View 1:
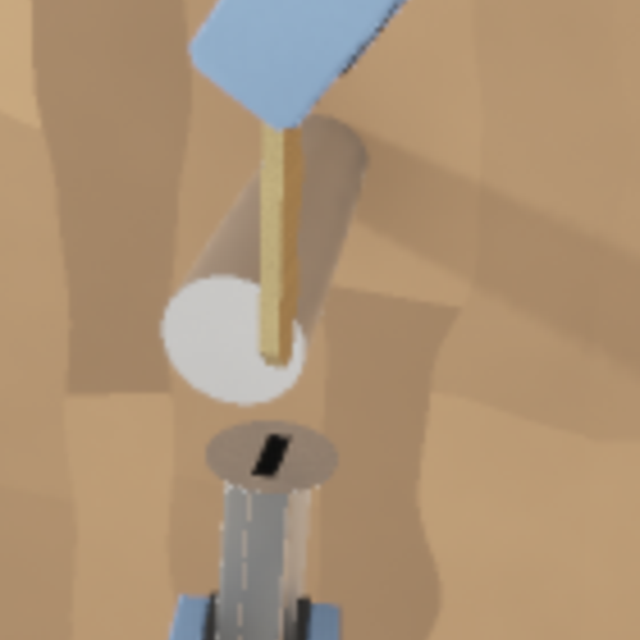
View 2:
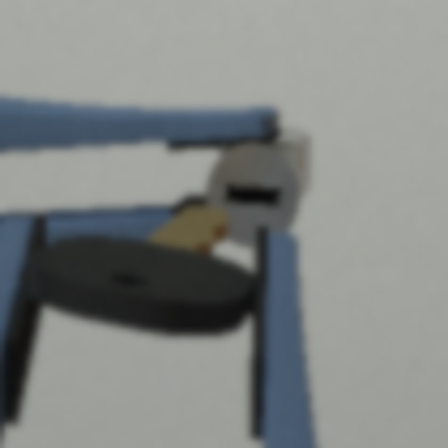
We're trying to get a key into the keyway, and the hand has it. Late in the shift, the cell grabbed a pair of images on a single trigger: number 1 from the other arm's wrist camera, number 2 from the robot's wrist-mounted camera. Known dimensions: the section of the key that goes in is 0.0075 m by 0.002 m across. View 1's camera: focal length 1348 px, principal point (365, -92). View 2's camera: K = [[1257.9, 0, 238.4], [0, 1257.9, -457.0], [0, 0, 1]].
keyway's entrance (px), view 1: (271, 455)
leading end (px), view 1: (279, 360)
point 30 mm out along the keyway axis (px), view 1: (291, 169)
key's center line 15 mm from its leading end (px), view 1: (283, 218)
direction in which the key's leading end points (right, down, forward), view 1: [-0.04, 0.97, 0.24]
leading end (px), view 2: (218, 217)
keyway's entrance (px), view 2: (252, 195)
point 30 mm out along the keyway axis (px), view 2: (235, 242)
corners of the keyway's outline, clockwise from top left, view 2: (225, 183), (280, 187), (280, 206), (224, 202)
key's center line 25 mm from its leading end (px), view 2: (175, 255)
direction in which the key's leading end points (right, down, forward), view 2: [0.18, 0.32, 0.93]
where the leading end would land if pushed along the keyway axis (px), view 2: (226, 200)
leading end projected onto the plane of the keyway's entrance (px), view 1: (271, 476)
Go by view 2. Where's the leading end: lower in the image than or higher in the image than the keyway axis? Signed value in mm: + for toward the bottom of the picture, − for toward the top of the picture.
0.6
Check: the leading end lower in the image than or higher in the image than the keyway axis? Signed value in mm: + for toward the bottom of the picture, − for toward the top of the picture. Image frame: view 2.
0.6
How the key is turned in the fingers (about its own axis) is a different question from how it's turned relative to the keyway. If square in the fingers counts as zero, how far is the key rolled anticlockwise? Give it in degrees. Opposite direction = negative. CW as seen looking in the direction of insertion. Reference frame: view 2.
-5.0
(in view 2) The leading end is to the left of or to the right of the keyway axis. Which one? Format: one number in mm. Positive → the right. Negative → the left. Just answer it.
-3.7
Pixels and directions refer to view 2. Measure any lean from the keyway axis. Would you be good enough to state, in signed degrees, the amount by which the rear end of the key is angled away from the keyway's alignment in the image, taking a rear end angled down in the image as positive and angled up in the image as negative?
-1.5°
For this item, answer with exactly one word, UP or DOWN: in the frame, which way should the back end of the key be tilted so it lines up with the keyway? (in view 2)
DOWN
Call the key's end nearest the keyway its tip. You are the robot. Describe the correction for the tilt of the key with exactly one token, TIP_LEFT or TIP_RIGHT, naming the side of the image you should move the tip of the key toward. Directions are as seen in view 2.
TIP_LEFT
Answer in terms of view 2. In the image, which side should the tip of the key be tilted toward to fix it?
Left
